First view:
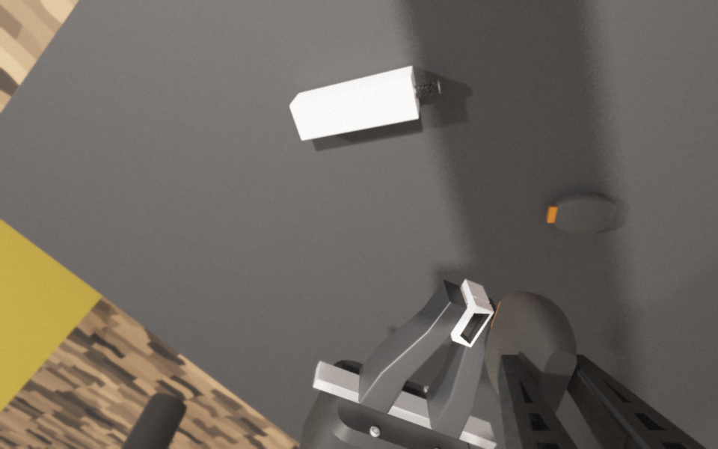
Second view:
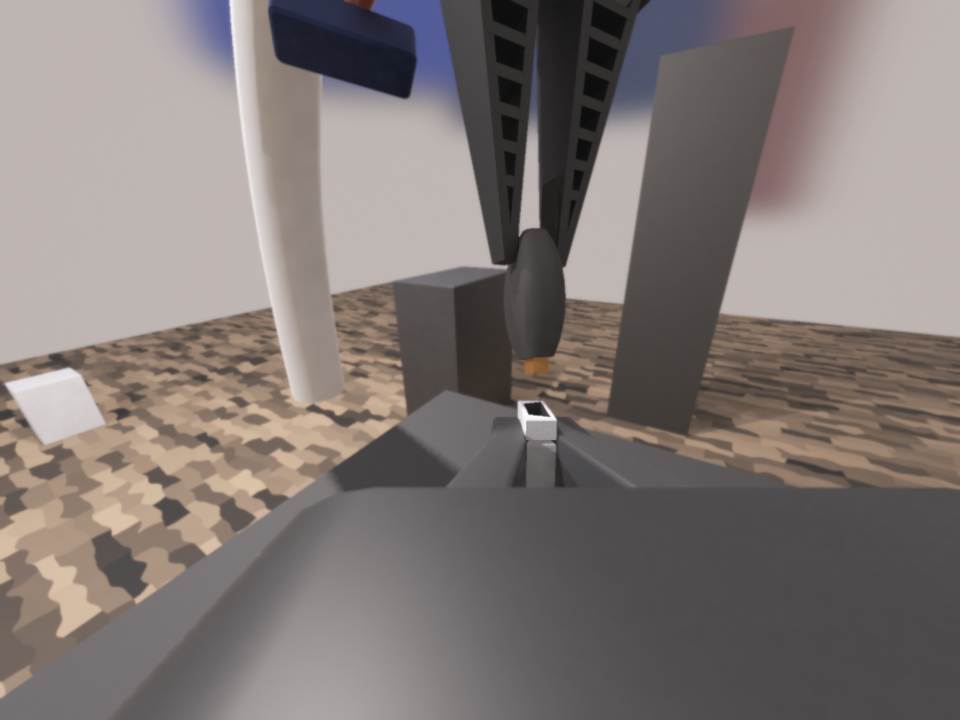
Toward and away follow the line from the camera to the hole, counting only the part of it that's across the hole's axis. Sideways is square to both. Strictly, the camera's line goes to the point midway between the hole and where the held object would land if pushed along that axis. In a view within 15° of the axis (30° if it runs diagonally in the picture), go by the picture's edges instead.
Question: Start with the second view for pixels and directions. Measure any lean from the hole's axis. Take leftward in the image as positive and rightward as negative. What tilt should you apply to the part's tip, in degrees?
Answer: 5°

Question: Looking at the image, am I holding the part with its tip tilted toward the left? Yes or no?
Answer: No

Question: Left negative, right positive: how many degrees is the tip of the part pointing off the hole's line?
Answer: 5°

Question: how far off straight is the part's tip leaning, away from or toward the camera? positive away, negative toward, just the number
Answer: -10°

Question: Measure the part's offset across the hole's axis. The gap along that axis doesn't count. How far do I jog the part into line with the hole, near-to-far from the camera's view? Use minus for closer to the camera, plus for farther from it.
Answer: -14.9 mm

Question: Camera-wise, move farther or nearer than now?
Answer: Nearer

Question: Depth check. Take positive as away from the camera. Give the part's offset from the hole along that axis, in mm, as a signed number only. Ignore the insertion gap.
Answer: +14.9
